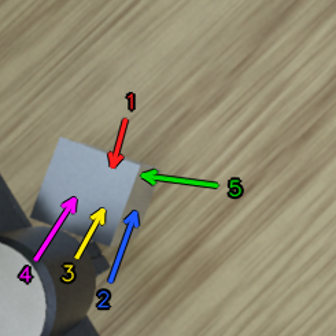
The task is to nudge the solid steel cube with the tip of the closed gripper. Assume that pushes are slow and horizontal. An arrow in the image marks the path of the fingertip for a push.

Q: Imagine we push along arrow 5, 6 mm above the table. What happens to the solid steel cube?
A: It slides, and turns counterclockwise by about 30° (seen from above).
